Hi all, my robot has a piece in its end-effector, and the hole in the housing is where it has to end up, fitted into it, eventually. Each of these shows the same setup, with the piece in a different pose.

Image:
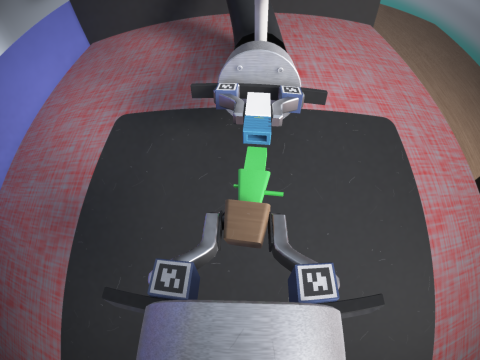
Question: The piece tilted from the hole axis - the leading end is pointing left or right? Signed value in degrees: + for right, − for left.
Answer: 4
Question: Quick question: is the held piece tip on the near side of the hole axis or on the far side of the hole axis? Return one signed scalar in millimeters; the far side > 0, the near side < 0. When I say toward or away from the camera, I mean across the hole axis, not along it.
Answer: 1.8
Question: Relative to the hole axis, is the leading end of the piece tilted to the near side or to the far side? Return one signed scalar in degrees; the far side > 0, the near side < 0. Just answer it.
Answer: -11

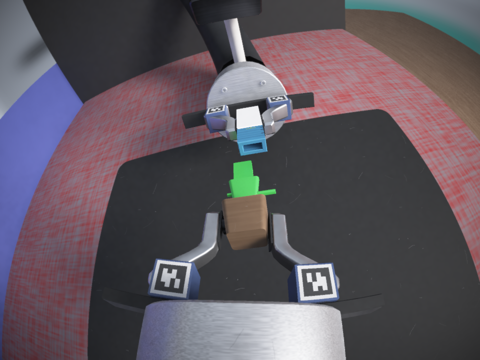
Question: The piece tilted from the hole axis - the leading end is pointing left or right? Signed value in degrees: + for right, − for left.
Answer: -1
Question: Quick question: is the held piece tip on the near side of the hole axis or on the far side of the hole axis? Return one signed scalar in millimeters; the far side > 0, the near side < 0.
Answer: 12.4
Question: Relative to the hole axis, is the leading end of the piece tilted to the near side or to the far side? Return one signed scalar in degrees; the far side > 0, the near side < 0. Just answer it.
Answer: -1

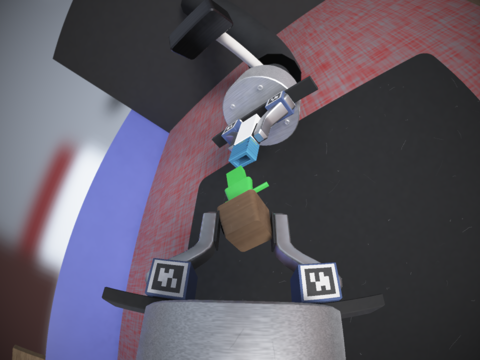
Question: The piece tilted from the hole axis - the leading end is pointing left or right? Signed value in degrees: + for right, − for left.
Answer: -16
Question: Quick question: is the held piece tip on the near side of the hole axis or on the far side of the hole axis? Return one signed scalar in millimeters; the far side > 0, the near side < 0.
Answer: 1.4
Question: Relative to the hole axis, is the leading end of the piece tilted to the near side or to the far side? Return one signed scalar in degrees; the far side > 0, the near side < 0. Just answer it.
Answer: 17

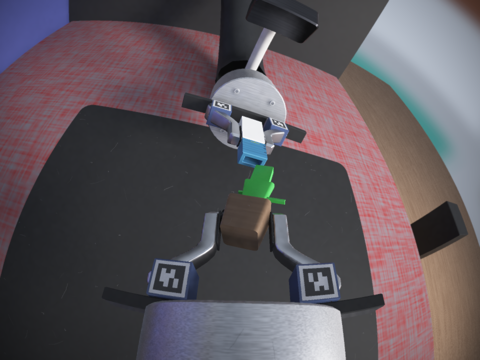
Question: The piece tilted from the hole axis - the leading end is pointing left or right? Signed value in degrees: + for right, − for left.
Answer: 16
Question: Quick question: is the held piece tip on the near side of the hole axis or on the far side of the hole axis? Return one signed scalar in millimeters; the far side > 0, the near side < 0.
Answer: 3.9
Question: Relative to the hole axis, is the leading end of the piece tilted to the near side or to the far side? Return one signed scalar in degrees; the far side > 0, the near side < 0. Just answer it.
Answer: 6

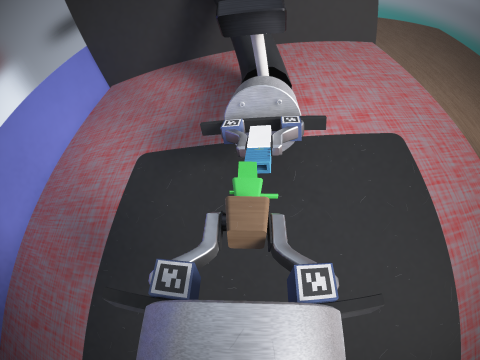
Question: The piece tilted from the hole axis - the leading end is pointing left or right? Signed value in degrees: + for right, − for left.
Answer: -5
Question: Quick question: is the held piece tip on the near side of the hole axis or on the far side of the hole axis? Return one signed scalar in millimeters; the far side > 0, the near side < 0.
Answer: -5.4
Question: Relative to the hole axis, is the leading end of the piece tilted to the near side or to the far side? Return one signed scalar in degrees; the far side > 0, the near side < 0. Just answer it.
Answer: 1

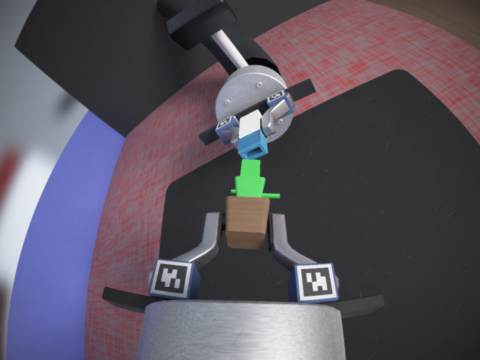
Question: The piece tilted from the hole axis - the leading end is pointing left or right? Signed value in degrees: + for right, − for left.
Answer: 3
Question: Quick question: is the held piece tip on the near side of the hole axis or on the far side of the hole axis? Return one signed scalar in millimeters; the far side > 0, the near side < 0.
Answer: 2.2
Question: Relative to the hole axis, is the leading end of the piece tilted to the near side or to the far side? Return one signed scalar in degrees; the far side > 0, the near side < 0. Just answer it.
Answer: -2

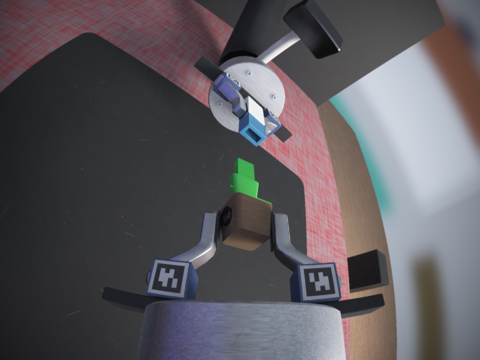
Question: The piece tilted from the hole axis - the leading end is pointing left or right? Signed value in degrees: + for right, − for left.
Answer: -1
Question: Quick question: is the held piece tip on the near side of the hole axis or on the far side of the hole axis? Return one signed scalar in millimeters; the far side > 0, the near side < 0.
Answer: 10.0
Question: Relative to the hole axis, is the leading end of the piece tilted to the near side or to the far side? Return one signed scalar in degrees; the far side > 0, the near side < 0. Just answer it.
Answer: -1

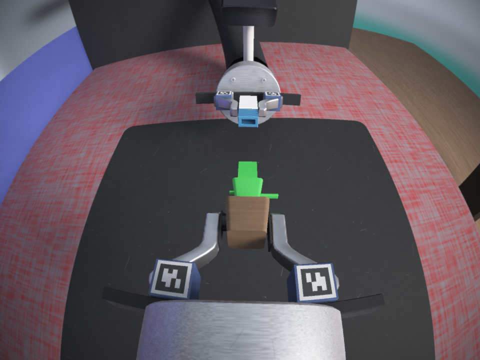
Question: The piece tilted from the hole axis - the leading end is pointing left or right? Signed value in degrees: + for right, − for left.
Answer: 0
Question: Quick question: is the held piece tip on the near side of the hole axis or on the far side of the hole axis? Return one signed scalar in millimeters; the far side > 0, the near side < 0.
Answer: 0.0
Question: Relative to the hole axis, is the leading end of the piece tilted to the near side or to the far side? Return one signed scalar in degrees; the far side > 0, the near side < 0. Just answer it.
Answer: 0
